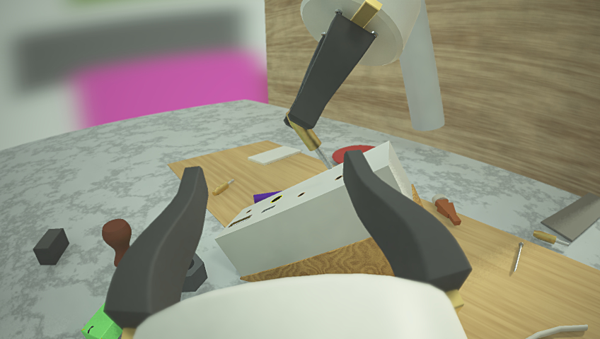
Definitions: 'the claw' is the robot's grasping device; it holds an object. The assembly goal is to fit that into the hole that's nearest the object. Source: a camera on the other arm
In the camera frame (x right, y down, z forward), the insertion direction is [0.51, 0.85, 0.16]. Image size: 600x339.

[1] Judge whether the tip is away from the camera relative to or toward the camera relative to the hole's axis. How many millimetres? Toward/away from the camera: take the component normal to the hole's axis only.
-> Can't tell exactly from this view: probably between 5.0 mm toward and 6.0 mm away. I'd look again from closer, or from another side.
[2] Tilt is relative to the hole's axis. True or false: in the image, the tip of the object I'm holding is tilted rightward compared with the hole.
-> True
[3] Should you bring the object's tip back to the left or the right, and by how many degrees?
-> The left, 5°
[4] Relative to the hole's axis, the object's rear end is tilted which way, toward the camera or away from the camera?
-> toward
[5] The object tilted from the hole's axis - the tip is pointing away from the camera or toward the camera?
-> away
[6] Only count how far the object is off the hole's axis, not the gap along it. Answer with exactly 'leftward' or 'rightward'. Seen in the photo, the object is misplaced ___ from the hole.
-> leftward
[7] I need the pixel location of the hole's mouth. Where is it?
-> (338, 177)
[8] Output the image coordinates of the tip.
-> (330, 168)
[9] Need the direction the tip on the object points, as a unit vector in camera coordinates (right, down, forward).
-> [0.57, 0.75, 0.33]
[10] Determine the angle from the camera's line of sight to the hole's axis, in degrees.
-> 75°
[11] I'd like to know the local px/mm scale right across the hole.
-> 1.5
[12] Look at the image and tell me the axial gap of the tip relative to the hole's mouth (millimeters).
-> 8.5 mm
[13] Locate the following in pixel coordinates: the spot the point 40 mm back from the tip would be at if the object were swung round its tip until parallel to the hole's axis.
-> (299, 114)
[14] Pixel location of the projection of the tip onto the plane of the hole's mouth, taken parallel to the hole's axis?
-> (337, 178)
